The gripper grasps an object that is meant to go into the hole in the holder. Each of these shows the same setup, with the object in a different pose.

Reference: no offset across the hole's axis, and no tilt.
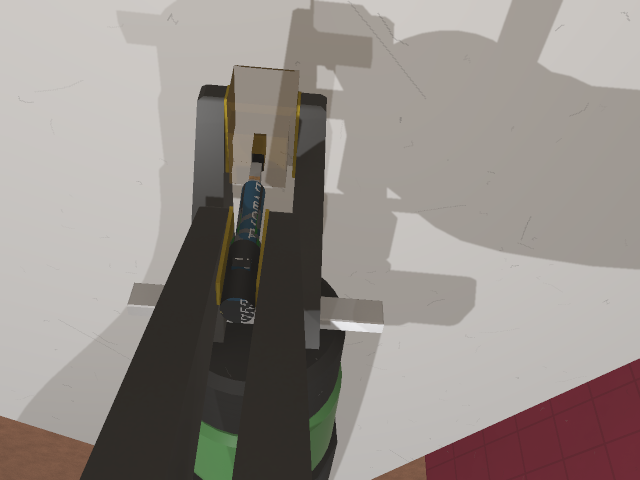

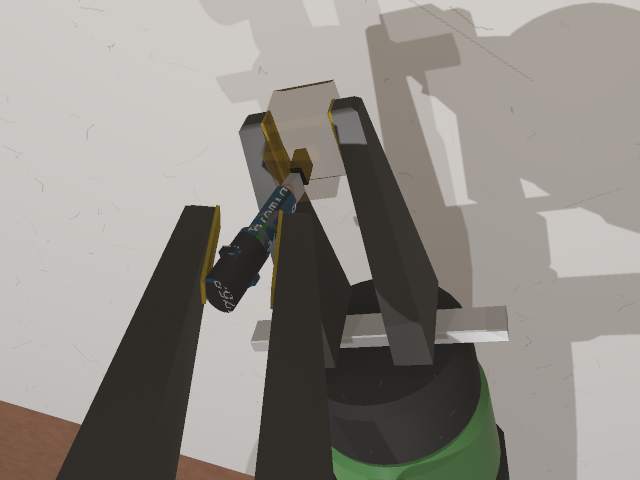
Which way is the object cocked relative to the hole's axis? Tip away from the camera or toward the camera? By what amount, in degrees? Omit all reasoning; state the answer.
Away, 2 degrees

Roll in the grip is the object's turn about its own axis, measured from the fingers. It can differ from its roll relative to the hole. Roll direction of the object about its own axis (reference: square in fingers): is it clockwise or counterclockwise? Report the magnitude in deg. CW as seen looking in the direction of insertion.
Counterclockwise, 21 degrees

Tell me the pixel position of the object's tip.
(297, 181)

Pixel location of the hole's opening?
(299, 176)

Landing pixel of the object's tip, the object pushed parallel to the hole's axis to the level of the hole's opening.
(299, 176)

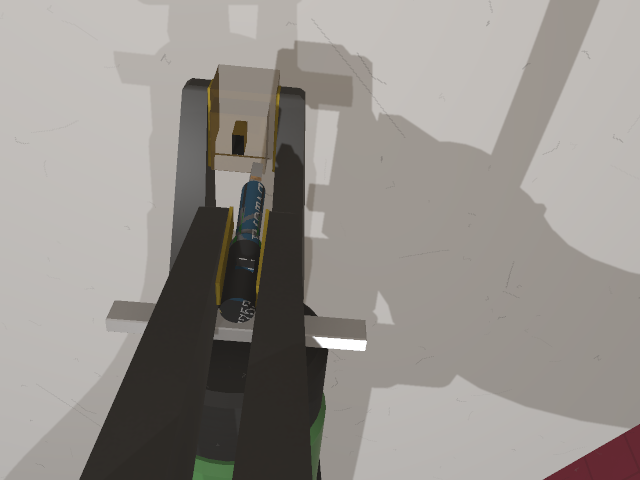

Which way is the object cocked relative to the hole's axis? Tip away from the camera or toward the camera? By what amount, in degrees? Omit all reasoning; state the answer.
Toward, 11 degrees

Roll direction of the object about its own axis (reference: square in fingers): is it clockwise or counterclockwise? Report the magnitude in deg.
Clockwise, 9 degrees

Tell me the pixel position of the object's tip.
(256, 170)

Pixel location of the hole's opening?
(238, 145)

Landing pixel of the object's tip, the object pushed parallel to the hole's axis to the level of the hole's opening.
(260, 147)

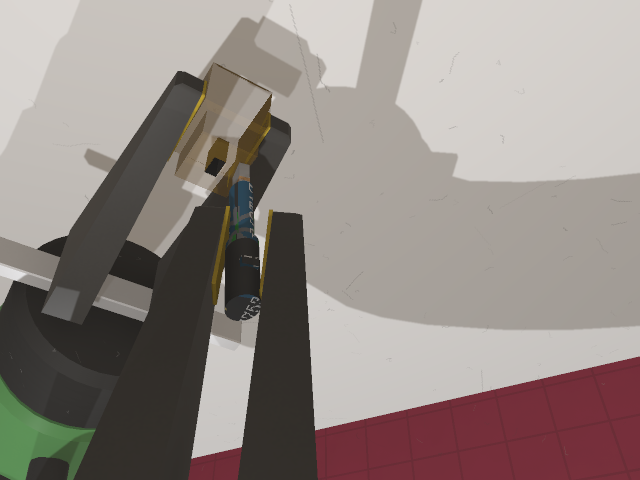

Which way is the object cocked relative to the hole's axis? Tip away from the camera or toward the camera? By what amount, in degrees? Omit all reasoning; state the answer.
Away, 2 degrees

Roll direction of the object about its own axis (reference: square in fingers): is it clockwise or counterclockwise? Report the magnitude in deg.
Clockwise, 18 degrees

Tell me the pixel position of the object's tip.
(240, 171)

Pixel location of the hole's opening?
(215, 167)

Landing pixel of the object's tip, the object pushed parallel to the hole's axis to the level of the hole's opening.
(241, 169)

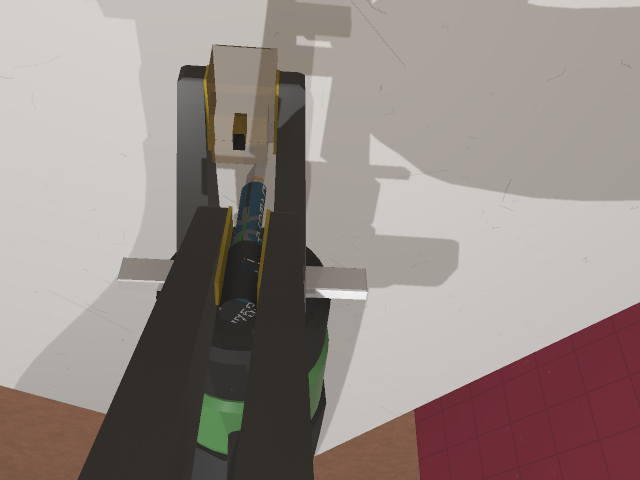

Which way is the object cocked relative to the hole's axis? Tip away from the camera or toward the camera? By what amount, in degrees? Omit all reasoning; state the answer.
Away, 4 degrees

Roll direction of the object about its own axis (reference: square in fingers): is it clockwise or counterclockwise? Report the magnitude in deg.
Clockwise, 26 degrees

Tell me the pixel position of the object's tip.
(256, 170)

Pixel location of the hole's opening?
(238, 142)

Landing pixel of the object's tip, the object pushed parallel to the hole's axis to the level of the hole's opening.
(258, 142)

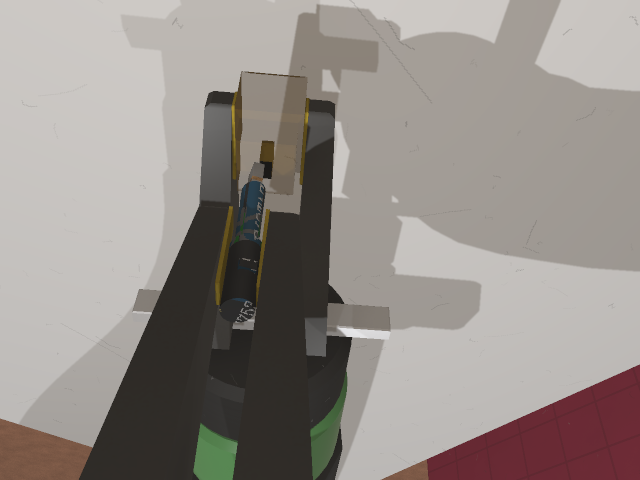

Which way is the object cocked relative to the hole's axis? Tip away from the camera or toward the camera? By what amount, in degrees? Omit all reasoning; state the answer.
0 degrees

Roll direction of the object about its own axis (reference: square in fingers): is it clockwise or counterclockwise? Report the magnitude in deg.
Clockwise, 16 degrees

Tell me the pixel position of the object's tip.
(256, 170)

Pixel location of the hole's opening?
(265, 170)

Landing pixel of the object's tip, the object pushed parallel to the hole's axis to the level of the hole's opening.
(256, 169)

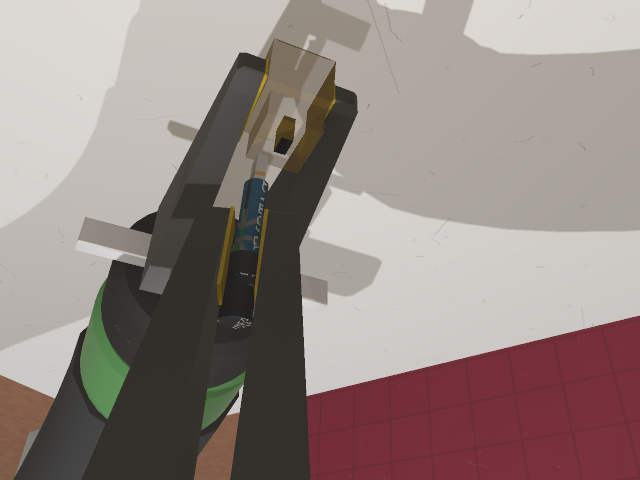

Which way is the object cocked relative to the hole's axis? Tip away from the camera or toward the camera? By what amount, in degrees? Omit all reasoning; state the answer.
Toward, 10 degrees

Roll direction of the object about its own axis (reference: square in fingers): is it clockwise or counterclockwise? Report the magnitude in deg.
Clockwise, 16 degrees

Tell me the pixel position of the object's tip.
(260, 159)

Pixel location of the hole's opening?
(283, 146)

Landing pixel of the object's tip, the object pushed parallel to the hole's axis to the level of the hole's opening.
(263, 139)

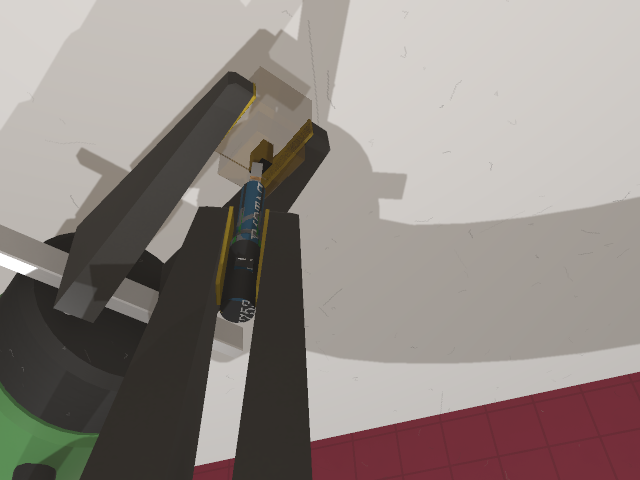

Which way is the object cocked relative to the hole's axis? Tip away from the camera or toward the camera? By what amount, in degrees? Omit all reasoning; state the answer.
Toward, 4 degrees

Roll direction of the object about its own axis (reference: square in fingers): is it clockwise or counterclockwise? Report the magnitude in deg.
Clockwise, 7 degrees

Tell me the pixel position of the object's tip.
(256, 170)

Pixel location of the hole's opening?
(260, 168)

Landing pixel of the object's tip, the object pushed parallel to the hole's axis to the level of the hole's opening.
(256, 165)
